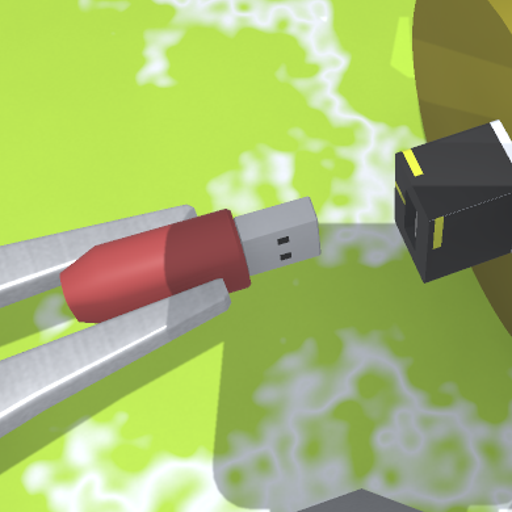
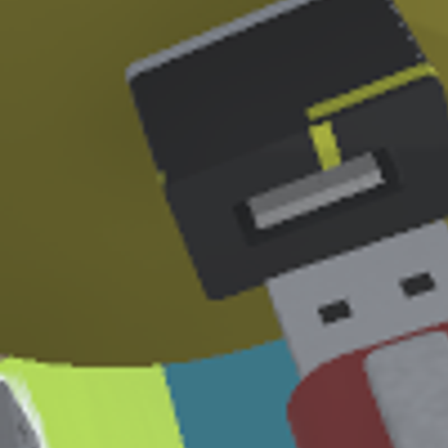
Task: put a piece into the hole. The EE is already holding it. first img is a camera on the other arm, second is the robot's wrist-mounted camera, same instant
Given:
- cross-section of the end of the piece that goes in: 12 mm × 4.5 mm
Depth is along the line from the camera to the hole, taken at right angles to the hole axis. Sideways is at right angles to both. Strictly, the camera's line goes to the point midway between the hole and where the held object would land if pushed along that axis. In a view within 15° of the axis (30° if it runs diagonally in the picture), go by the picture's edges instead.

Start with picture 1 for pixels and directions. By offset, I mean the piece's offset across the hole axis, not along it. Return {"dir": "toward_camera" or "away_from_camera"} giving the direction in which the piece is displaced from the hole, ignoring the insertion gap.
{"dir": "away_from_camera"}
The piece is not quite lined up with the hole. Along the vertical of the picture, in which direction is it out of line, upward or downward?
Upward
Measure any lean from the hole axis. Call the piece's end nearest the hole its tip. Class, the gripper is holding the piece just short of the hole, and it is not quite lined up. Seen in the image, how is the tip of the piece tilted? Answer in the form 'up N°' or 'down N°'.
down 2°
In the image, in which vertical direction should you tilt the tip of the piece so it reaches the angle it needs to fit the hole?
Up
